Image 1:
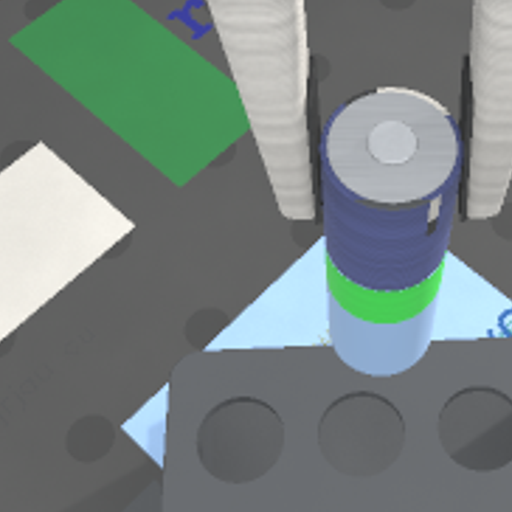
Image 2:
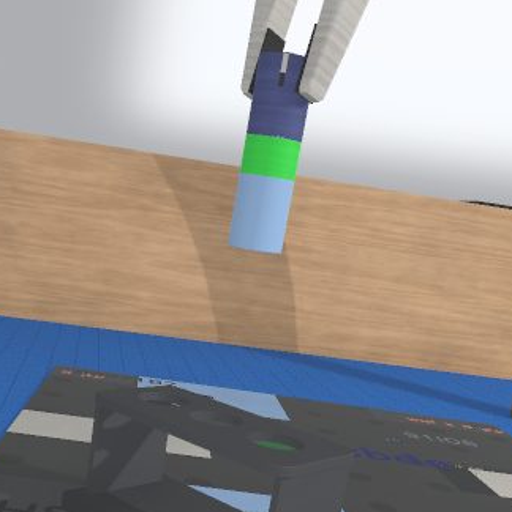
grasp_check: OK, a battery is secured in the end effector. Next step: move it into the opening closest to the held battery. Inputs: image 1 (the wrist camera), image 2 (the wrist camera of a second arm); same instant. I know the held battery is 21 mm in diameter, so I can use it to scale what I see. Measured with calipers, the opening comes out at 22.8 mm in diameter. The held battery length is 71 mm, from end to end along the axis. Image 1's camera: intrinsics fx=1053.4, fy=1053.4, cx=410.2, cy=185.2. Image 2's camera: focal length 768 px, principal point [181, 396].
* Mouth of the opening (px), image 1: [361, 433]
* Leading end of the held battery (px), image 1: [380, 326]
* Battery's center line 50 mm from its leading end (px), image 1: [388, 210]
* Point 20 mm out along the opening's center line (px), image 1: [359, 408]
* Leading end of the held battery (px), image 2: [254, 249]
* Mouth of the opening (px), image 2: [216, 418]
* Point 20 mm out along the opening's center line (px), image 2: [223, 371]
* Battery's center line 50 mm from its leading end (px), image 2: [277, 114]
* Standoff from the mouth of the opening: 71 mm
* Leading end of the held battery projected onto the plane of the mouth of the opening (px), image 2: [226, 422]
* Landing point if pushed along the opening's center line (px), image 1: [383, 433]
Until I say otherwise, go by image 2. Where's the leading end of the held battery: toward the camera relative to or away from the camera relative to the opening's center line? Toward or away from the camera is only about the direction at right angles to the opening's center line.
Toward
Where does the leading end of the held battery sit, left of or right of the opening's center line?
Right
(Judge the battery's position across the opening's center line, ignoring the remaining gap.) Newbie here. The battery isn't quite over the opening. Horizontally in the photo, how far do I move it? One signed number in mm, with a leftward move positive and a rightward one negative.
+4 mm
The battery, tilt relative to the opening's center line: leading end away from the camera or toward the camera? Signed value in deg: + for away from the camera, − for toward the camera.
+2
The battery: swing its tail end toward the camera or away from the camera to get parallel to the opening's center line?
Away
